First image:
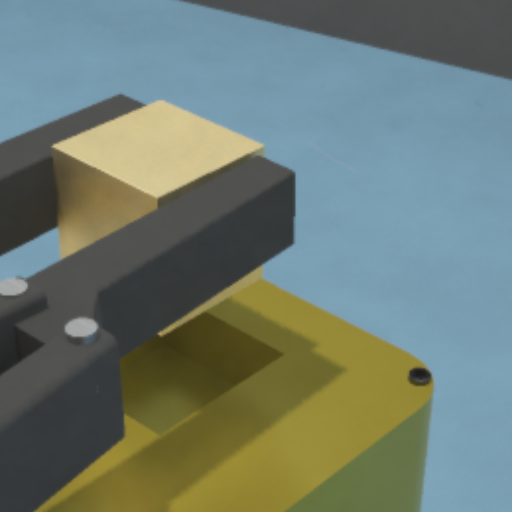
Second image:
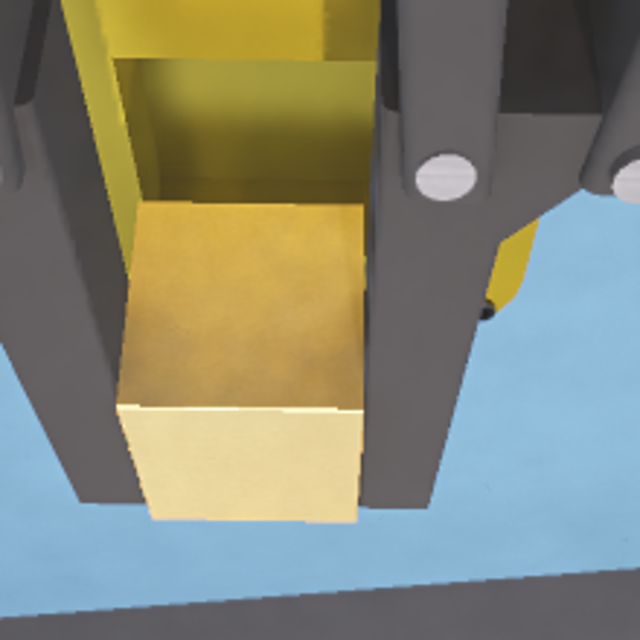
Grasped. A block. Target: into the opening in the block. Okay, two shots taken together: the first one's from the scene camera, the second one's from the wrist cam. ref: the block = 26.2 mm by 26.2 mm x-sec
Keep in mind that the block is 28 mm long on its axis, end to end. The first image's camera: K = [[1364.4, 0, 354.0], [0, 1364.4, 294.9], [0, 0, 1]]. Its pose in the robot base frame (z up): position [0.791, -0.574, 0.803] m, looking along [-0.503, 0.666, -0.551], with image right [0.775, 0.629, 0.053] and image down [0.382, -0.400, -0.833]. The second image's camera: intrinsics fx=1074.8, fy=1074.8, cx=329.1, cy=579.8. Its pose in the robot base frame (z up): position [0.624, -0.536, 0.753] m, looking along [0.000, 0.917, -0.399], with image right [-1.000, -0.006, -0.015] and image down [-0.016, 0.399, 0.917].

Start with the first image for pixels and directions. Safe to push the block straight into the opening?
Yes. It's lined up and straight, so push it straight in.
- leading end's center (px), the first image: x=163, y=279
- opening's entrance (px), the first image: x=161, y=356
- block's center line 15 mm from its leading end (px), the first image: x=161, y=209
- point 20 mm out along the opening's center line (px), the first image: x=158, y=268
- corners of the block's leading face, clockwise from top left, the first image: x=62, y=280, x=164, y=228, x=262, y=278, x=161, y=336
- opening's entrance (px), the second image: x=262, y=167
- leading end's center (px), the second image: x=257, y=277
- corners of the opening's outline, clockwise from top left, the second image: x=112, y=57, x=398, y=62, x=383, y=255, x=153, y=251
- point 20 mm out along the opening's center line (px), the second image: x=256, y=289
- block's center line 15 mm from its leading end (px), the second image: x=252, y=376
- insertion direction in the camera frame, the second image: [0.01, -0.92, 0.40]
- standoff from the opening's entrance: 17.2 mm
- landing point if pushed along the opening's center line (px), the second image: x=262, y=173
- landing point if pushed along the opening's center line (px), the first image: x=165, y=353
